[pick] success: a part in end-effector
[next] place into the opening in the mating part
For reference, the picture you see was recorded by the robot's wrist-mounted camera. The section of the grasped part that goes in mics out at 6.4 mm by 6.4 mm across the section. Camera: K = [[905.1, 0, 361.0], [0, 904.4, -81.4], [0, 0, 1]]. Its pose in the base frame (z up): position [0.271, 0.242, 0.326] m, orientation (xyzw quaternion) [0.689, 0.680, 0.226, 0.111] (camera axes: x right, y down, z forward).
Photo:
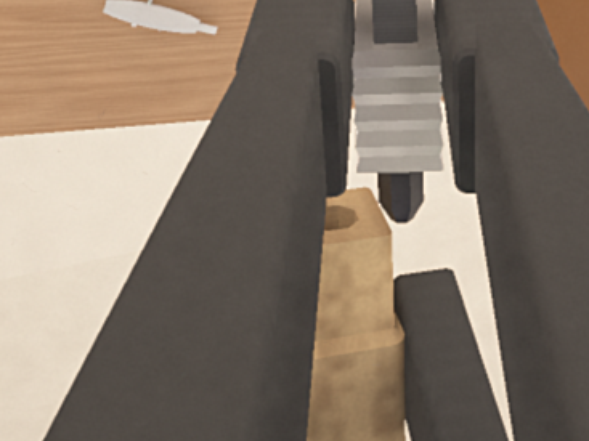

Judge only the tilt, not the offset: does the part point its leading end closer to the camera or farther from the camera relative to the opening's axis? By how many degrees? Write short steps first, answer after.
If it were straight, the part would be seen about 61° from end-on
It's seen about 53° from end-on
Its tail end leans 61 - 53 = 8° closer to the camera, so its leading end points farther from the camera
=> 8° farther
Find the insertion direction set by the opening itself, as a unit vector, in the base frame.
[0.96, 0.00, 0.29]
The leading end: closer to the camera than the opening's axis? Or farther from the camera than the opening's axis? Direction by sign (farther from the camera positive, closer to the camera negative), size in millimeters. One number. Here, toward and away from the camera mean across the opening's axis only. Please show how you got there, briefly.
Leading end at (401, 216), opening at (332, 215)
Gap along the axis ≈ 3.1 mm
Pushed straight in, it lands at (401, 236)
Its miss has a component of 22.0 px closer to the camera
Scale that way ≈ 3.63 px/mm
Offset = 22.0 / 3.63 = 6.1 mm
=> -6.1
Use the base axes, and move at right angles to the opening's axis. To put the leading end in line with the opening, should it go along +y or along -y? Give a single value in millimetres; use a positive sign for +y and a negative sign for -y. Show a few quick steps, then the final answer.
Move right ≈ -10.0 mm, along [-0.04, 0.99, 0.15]
Move farther from the camera ≈ 6.1 mm, along [0.28, 0.16, -0.95]
y: -10.0 × 0.99 + 6.1 × 0.16 = -8.9 mm
=> -8.9
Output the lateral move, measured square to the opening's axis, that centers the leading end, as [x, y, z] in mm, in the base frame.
[2.2, -8.9, -7.2]
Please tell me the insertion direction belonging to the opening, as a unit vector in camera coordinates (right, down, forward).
[0.02, 0.98, 0.19]
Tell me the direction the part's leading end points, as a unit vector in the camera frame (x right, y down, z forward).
[0.04, 0.95, 0.32]
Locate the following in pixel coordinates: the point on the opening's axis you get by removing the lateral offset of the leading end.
(332, 196)
